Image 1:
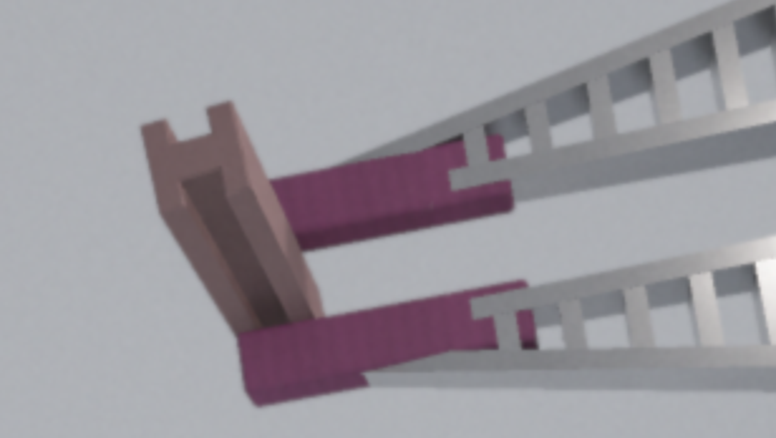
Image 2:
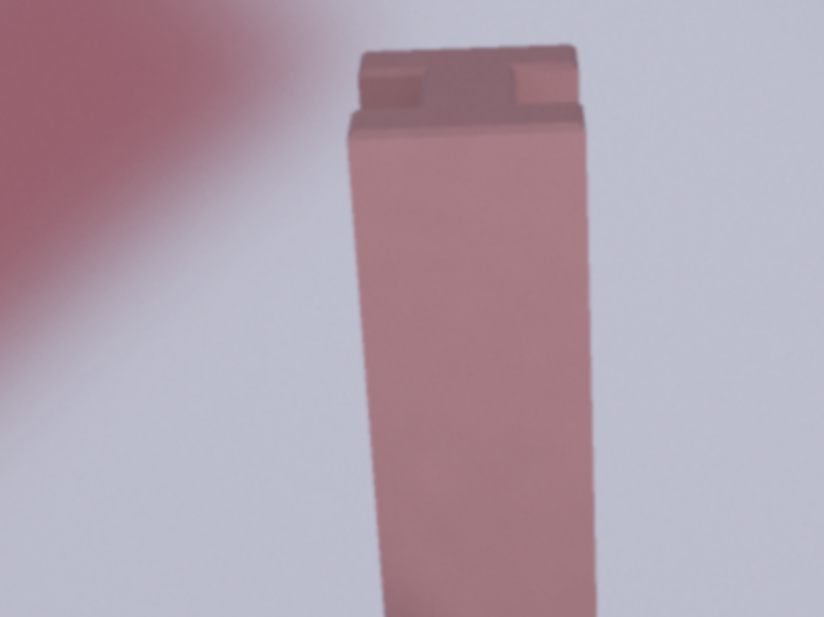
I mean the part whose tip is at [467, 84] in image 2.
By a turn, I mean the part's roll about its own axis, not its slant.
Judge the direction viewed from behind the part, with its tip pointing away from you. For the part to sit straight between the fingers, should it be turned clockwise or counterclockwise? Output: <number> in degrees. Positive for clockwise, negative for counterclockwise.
-4
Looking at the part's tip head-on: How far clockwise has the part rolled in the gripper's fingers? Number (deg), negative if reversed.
-4
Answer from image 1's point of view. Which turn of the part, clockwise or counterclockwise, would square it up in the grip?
clockwise
